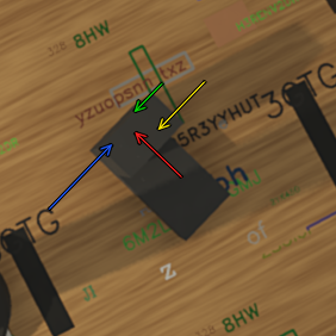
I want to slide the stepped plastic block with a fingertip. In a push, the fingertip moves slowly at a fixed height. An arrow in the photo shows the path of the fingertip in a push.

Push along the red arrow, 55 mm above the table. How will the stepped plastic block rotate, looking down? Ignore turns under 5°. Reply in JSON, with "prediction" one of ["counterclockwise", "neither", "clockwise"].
{"prediction": "neither"}
